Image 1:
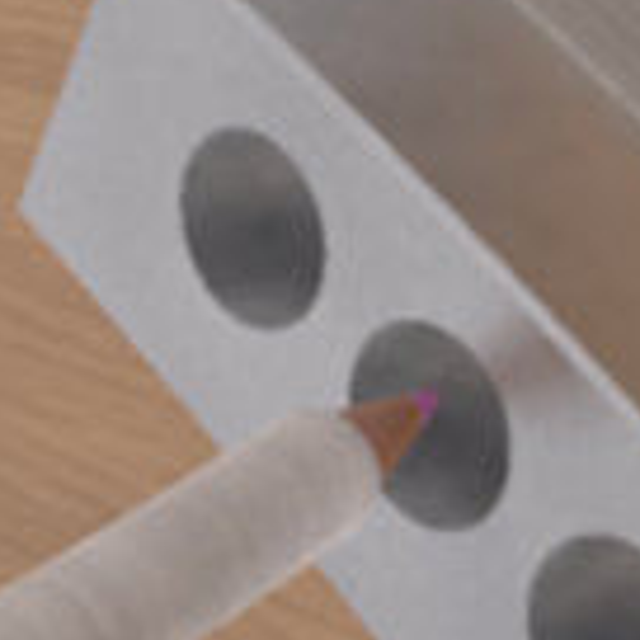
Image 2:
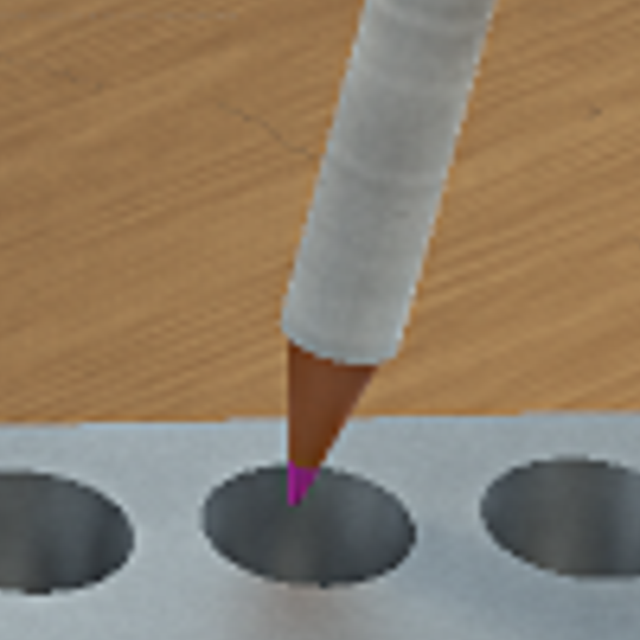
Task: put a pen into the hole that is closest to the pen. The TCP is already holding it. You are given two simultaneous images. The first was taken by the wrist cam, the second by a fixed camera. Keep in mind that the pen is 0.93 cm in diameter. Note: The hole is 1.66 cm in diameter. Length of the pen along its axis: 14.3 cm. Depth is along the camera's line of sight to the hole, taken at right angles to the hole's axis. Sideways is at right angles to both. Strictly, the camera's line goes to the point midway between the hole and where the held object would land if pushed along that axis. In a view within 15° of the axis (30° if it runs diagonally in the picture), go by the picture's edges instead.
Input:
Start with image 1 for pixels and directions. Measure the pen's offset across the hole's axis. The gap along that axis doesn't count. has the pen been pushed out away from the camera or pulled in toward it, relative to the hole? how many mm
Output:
pulled in toward the camera, 2.3 mm
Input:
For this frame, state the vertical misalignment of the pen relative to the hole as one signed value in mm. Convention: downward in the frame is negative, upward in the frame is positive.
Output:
+1.8 mm
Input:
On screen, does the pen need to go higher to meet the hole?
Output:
No
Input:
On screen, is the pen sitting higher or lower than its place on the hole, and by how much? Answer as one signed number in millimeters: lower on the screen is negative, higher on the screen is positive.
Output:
+1.8 mm
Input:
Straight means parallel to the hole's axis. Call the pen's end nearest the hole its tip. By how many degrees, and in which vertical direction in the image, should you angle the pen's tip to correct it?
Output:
6° down
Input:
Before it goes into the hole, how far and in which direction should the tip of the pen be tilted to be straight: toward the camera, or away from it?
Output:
7° toward the camera
